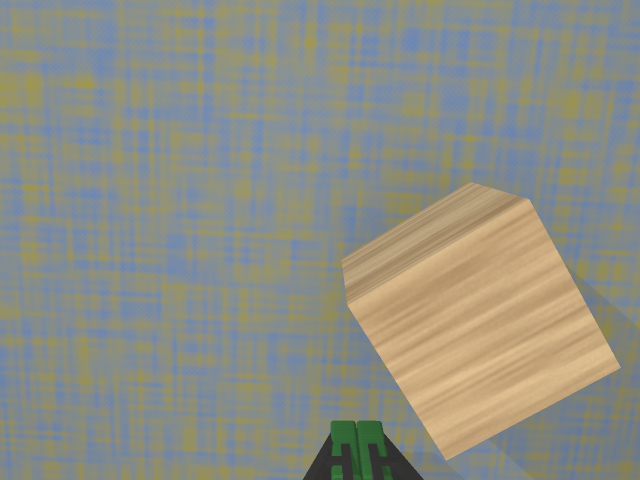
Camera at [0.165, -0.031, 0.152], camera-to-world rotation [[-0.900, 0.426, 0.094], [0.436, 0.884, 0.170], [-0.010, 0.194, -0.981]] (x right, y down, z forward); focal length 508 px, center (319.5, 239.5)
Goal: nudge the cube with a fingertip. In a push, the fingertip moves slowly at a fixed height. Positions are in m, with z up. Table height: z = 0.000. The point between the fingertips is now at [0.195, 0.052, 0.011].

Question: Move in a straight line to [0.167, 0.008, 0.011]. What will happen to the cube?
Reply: It slides, and turns clockwise by about 20° (seen from above).

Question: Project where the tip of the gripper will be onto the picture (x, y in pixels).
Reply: [378, 269]

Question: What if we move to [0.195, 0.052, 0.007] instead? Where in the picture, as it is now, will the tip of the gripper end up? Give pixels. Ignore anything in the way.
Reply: [355, 425]

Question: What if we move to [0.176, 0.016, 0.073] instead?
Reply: [388, 420]

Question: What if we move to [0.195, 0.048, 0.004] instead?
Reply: [348, 409]

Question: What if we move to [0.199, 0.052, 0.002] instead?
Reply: [341, 422]
